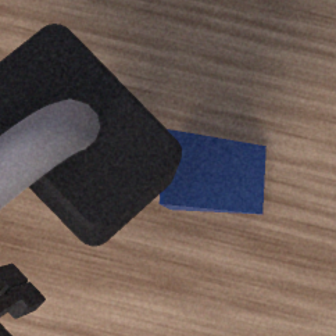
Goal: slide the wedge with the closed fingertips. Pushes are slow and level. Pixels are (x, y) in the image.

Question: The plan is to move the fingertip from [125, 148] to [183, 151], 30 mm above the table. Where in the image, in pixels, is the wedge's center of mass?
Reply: [202, 174]

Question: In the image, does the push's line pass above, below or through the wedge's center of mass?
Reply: Above it

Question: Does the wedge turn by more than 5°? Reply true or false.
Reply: true
